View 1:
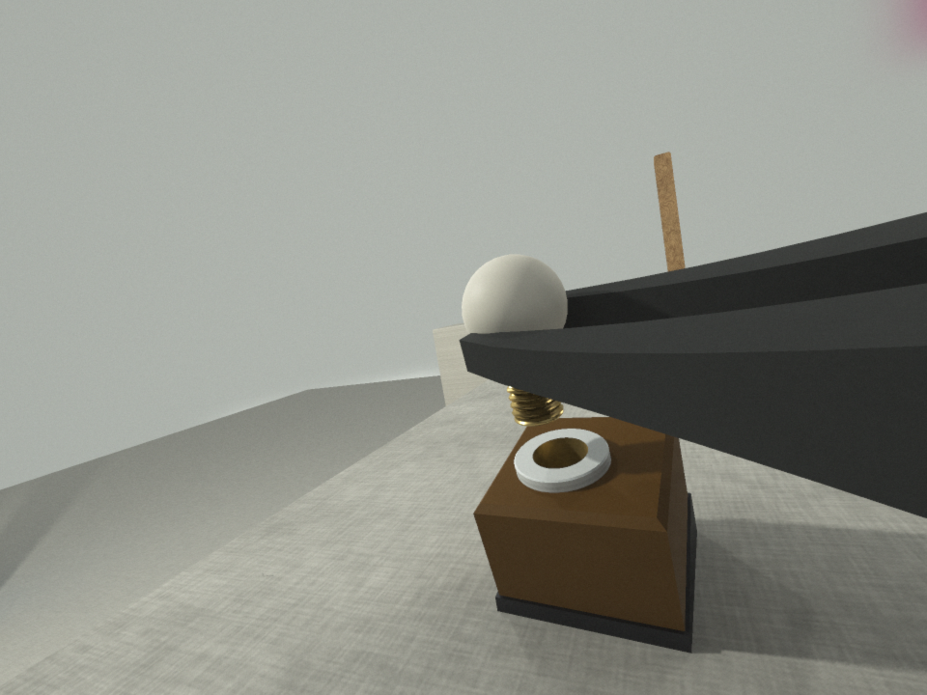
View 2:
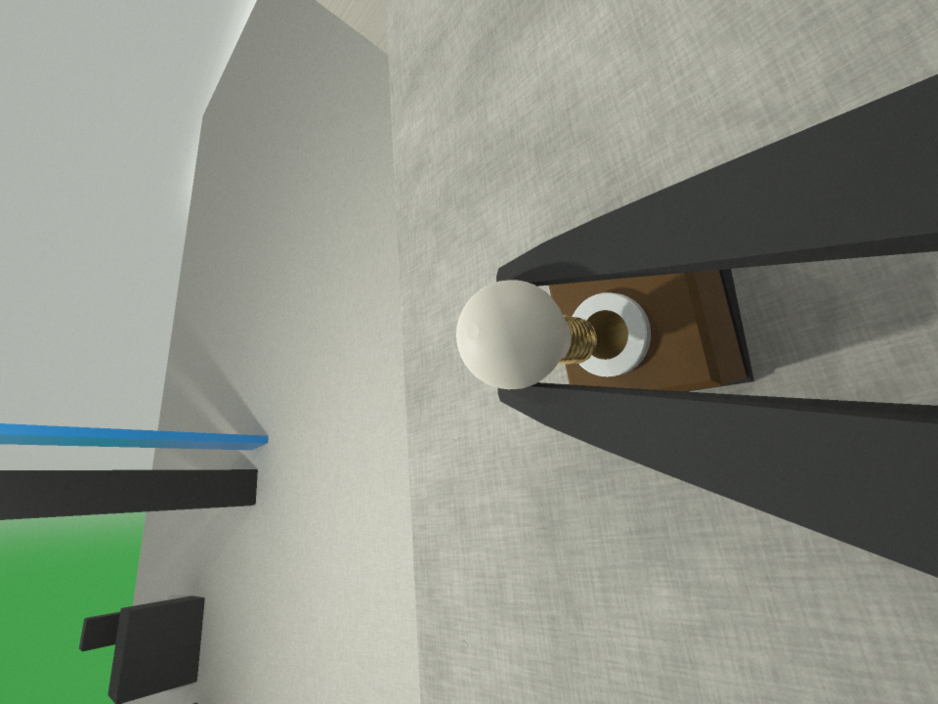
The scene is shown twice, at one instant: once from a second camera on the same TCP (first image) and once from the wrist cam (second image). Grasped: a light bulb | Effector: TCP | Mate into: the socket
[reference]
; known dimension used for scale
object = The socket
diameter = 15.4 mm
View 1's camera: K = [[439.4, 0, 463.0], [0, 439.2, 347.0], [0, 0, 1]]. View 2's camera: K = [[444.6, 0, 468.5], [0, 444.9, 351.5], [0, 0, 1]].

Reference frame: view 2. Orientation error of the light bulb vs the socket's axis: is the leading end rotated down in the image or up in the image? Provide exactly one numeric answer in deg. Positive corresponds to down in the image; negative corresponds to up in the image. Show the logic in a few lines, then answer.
Leading end at [576, 340]
30 mm back along its center line: [511, 335]
If it were straight, that would be at [514, 342]
The difference has a component of 8.0 px up in the image
At about 4.04 px/mm, that's 8.0 / 4.04 = 2.0 mm
Its back end leans asin(2.0 / 30) = 4° that way, so its leading end points down in the image
Final answer: +4

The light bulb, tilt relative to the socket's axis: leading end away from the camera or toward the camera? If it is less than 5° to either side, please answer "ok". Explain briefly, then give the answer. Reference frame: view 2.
If it were straight, the light bulb would be seen about 30° from end-on
It's seen about 32° from end-on
Its back end leans 32 - 30 = 2° away from the camera, so its leading end points toward the camera
Final answer: ok

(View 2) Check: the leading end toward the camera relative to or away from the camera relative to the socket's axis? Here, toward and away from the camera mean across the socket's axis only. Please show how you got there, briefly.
View 2: leading end at [576, 340], socket at [604, 334]
View 1: leading end at [539, 415], socket at [559, 452]
Let g be the gap along the axis, d the offset away from view 2's camera, and s the offset downward in view 2
s ≈ 1.6 mm
In view 2 it looks 7.8 mm out along the axis: 0.45 g + 0.89 d - 0.01 s = 7.8
In view 1 it looks 10.4 mm out along the axis: 0.85 g + 0.29 d - 0.43 s = 10.4
Solving: g = 12.1 mm, d = 2.6 mm
Final answer: away

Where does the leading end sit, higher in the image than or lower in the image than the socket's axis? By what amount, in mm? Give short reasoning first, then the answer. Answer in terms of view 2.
Leading end at [576, 340], socket at [604, 334]
Gap along the axis ≈ 12.0 mm
Pushed straight in, it lands at [596, 340]
Its miss has a component of 5.0 px down in the image
Scale that way ≈ 3.2 px/mm
Offset = 5.0 / 3.2 = 1.6 mm
Final answer: lower, 1.6 mm
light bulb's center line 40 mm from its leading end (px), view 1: [505, 270]
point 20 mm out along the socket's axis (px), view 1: [544, 387]
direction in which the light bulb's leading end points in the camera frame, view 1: [0.25, 0.95, 0.21]
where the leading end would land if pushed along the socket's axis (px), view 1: [548, 454]
